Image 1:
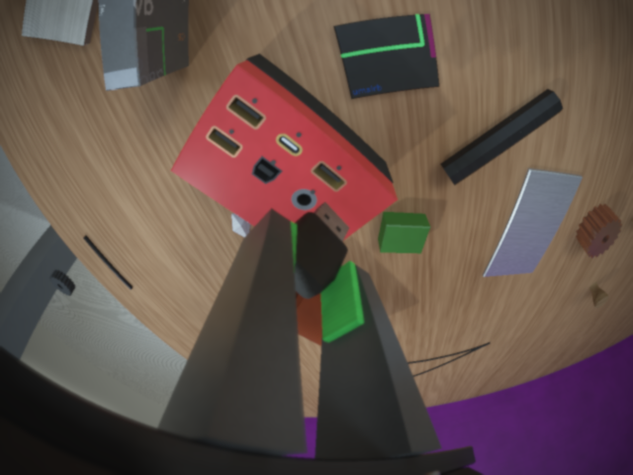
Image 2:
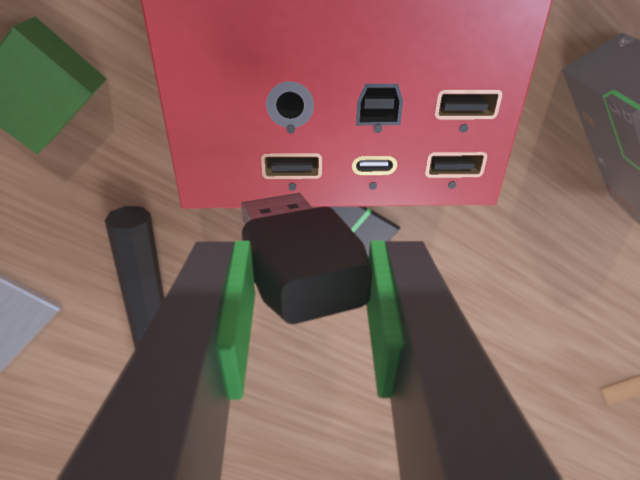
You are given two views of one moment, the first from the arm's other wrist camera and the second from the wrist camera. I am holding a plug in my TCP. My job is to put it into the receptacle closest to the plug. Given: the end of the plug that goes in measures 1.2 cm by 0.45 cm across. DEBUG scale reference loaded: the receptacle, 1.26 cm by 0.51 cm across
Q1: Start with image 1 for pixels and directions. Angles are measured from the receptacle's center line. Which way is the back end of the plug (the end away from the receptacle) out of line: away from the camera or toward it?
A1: Toward it
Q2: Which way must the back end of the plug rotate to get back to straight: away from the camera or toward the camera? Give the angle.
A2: Away from the camera, 9°
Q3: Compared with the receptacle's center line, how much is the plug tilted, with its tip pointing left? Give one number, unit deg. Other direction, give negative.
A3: -17
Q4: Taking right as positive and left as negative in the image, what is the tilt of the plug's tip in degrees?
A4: 17°
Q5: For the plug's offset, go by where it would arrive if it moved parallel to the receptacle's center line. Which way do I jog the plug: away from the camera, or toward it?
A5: toward
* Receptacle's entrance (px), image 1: (329, 176)
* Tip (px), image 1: (333, 217)
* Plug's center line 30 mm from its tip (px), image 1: (297, 275)
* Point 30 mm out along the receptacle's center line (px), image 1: (328, 227)
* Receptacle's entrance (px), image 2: (291, 166)
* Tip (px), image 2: (271, 206)
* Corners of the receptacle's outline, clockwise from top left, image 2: (264, 156), (318, 156), (318, 175), (265, 176)
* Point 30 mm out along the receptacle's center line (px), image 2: (290, 242)
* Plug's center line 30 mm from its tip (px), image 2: (327, 292)
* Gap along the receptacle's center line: 20.5 mm
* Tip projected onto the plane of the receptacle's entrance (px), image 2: (275, 159)
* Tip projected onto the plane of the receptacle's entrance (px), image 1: (332, 185)
